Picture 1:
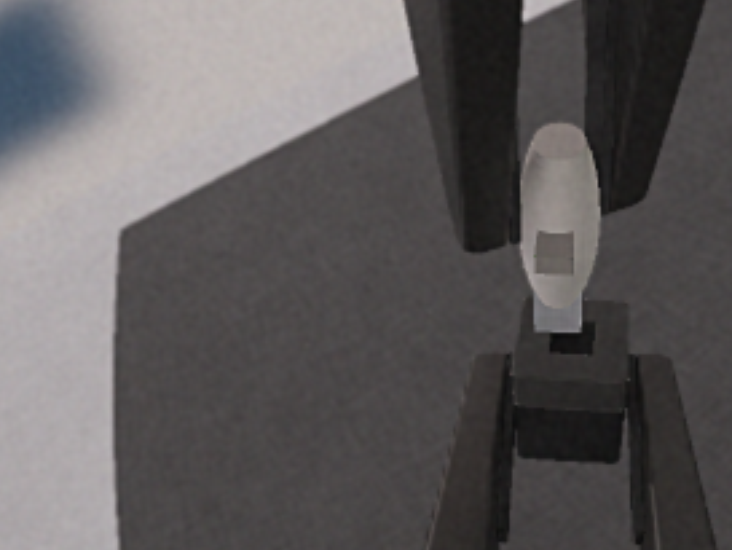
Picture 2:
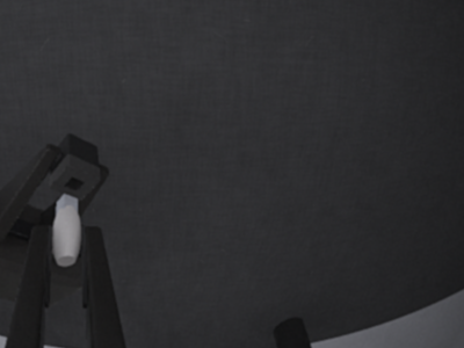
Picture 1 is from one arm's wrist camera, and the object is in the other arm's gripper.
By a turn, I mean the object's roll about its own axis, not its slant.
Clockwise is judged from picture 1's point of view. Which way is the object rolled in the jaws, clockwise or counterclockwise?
Clockwise
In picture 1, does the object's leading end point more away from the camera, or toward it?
Away
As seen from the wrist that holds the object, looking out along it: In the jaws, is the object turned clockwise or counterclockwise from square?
Clockwise
